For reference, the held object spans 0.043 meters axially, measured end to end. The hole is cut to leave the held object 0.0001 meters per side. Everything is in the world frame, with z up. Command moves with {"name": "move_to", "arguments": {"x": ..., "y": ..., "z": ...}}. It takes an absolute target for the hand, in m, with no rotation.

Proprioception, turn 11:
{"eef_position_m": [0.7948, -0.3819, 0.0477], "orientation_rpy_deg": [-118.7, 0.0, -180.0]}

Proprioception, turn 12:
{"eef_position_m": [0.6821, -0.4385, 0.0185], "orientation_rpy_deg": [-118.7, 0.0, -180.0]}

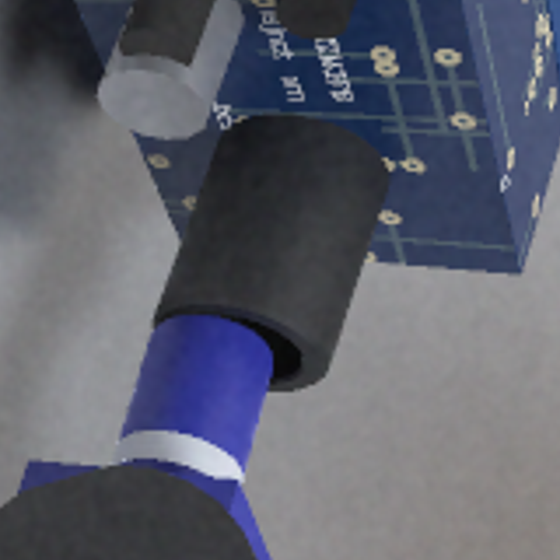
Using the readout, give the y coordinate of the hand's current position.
-0.4385
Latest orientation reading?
[-118.7, 0.0, -180.0]
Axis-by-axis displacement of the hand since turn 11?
[-0.1127, -0.0566, -0.0292]
